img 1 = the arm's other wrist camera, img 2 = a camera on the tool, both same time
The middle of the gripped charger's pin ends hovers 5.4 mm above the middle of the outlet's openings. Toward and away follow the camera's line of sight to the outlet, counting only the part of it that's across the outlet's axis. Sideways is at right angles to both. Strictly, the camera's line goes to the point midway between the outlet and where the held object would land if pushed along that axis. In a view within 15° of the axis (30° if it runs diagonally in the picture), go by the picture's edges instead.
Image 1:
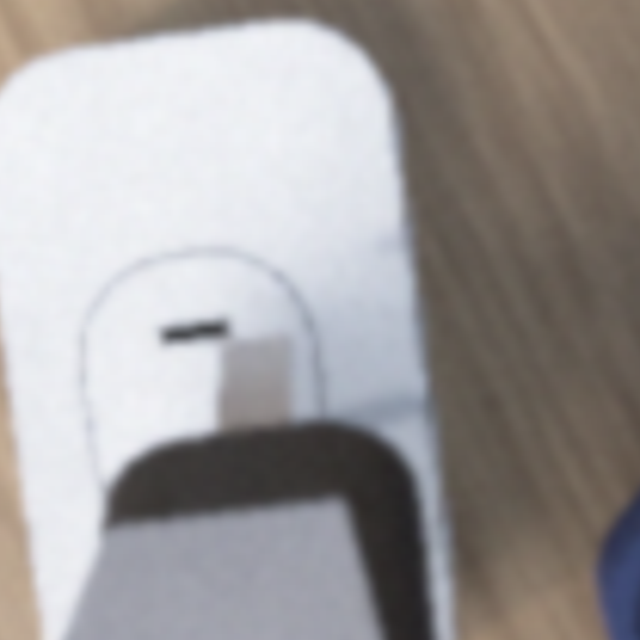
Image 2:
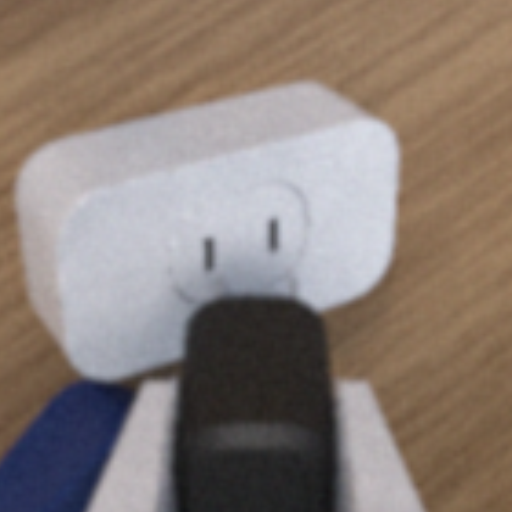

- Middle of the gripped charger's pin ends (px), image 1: (266, 400)
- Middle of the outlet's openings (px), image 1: (203, 400)
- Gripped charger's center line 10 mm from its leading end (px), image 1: (266, 468)
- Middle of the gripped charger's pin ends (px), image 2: (256, 289)
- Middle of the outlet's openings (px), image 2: (241, 244)
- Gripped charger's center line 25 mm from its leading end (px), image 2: (256, 382)
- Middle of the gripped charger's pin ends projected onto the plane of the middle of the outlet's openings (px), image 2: (240, 275)
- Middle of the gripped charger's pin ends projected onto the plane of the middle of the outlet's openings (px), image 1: (271, 394)
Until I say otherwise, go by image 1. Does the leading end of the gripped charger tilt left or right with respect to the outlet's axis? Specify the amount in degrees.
5° left
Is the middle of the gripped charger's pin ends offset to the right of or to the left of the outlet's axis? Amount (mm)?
6 mm right
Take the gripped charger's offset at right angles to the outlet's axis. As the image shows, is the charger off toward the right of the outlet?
Yes
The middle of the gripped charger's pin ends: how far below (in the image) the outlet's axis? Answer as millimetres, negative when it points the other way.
-1
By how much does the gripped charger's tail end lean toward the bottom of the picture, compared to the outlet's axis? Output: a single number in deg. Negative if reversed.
29
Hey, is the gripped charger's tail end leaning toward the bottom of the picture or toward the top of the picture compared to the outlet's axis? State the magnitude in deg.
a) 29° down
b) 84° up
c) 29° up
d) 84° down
a
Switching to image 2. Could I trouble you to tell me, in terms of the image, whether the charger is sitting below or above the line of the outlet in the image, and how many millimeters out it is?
Below, 4 mm
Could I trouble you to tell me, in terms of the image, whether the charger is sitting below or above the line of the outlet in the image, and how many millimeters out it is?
Below, 4 mm
